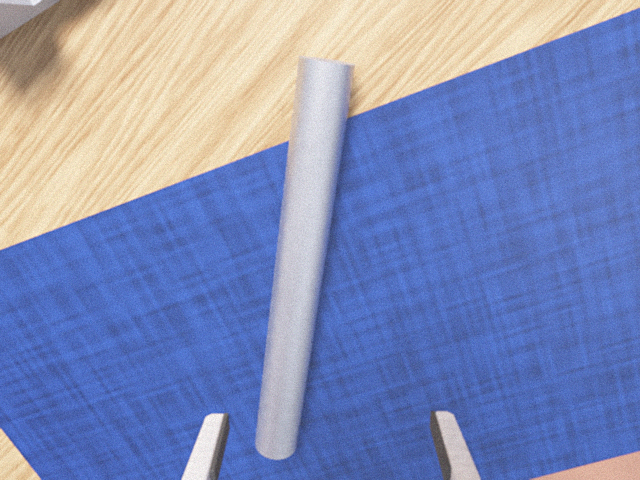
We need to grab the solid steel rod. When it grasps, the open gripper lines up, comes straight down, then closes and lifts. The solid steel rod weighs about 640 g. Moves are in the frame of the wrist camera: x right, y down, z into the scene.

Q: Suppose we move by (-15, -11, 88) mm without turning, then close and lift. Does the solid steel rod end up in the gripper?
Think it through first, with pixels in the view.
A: Open fingertips: (230, 329) and (355, 328)
Their height above the table: 25 mm
Way in: clear.
Between the pads: nothing. They close 2 mm short of it.
Answer: No.
